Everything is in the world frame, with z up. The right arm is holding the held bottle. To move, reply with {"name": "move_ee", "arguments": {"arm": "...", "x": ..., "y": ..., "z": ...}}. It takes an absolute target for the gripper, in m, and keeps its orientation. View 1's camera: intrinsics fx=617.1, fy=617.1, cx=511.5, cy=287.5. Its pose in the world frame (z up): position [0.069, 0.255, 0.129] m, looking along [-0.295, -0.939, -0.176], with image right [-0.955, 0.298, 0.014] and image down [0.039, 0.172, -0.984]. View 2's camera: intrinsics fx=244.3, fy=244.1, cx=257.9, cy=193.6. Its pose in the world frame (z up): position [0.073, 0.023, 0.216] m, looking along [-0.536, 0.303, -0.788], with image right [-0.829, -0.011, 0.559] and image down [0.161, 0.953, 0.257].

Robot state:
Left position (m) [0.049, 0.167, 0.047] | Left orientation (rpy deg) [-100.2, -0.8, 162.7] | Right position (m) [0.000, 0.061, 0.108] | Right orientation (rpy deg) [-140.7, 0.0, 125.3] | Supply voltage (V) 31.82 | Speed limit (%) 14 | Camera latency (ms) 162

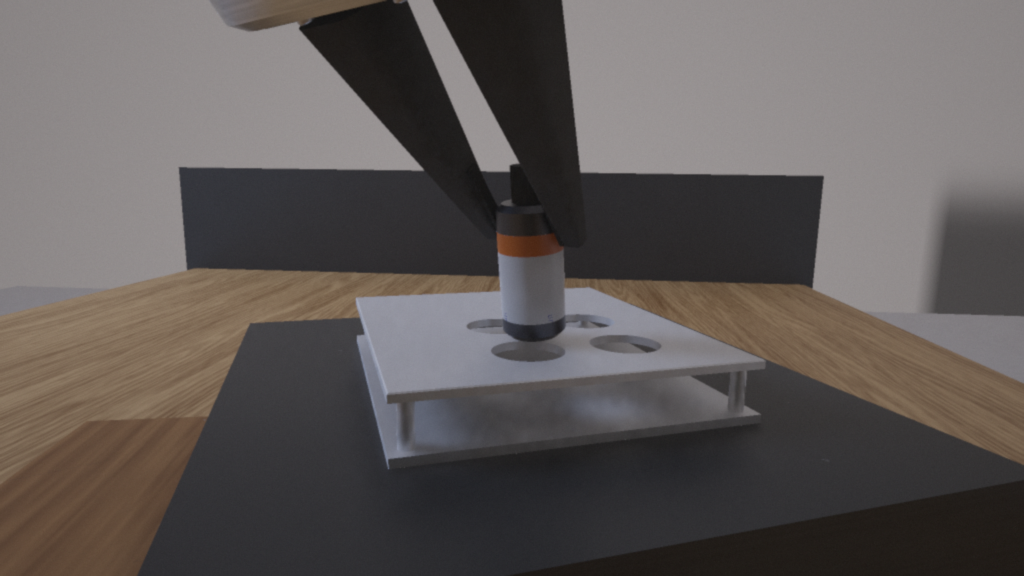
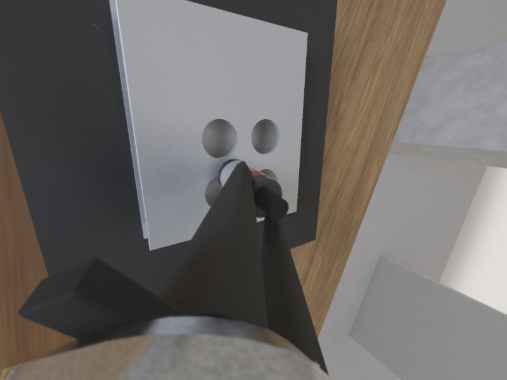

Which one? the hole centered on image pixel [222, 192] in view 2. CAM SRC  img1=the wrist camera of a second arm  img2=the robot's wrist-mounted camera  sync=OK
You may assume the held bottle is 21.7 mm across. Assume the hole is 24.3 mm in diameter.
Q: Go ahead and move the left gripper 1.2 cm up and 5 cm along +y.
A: {"name": "move_ee", "arguments": {"arm": "left", "x": 0.049, "y": 0.217, "z": 0.059}}
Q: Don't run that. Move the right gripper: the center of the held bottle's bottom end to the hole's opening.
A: {"name": "move_ee", "arguments": {"arm": "right", "x": 0.007, "y": 0.073, "z": 0.105}}
